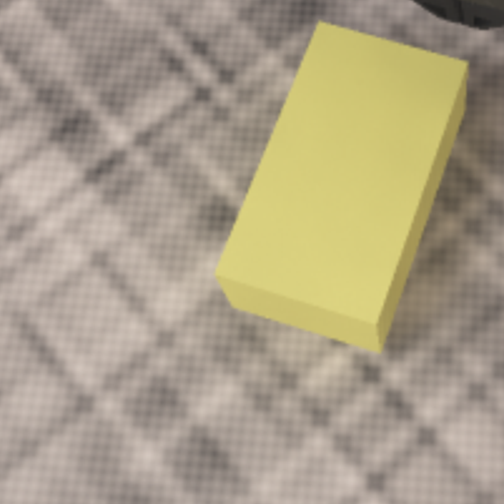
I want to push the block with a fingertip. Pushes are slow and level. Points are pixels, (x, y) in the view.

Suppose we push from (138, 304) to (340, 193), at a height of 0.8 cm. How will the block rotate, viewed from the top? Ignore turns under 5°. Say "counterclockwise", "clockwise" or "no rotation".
counterclockwise
